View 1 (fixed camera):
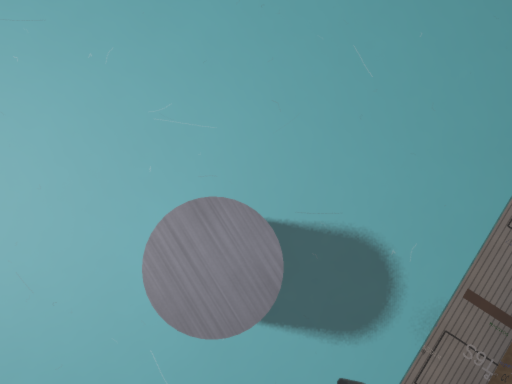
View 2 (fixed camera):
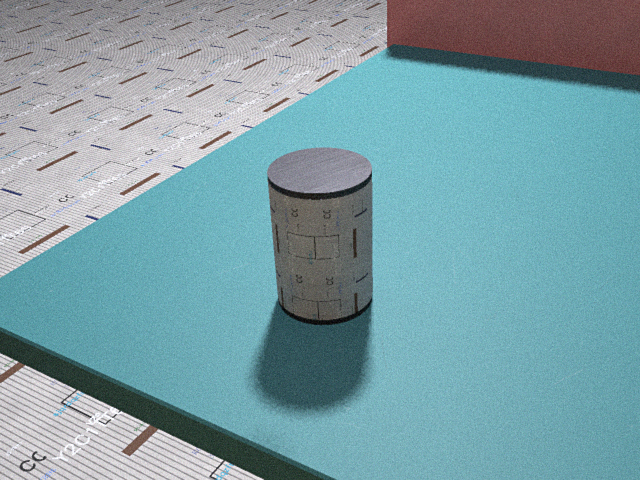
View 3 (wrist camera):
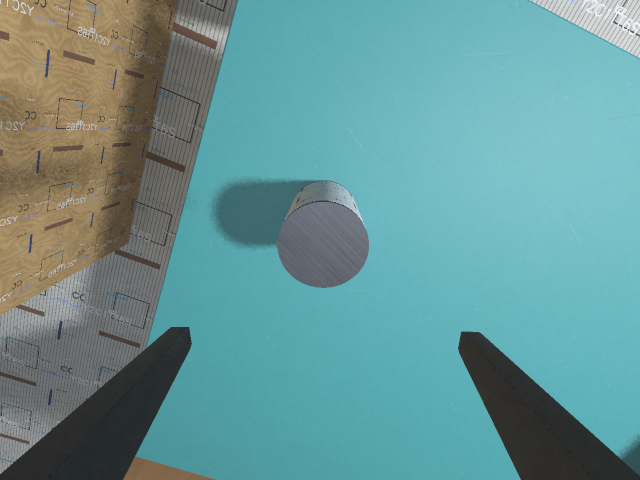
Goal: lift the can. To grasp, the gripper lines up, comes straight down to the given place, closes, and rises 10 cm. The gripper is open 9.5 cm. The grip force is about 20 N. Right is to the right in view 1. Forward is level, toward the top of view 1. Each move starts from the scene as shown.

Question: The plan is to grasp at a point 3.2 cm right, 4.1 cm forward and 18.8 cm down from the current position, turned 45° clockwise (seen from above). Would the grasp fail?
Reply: Yes.

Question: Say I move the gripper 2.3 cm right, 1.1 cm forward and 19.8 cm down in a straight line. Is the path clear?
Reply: No.

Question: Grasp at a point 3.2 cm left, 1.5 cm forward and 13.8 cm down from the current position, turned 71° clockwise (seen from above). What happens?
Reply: The fingers miss it, and close on air.

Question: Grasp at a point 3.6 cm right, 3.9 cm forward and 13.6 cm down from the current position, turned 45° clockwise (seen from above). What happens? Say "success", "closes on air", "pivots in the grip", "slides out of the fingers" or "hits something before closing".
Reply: closes on air

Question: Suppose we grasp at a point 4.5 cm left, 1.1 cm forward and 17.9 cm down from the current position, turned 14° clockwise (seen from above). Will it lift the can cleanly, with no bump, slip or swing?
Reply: No
